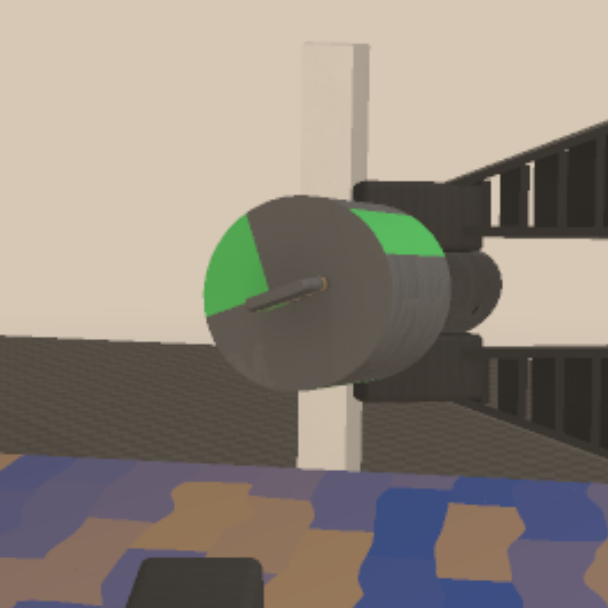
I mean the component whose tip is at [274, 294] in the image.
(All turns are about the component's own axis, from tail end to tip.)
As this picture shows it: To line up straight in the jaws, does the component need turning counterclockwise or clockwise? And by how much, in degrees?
Clockwise, 18°
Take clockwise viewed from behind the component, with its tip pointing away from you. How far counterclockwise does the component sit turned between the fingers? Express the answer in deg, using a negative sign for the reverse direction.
-18
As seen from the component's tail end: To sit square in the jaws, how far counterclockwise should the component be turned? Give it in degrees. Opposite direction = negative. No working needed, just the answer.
18
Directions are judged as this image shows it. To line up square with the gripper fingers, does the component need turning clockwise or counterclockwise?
Clockwise
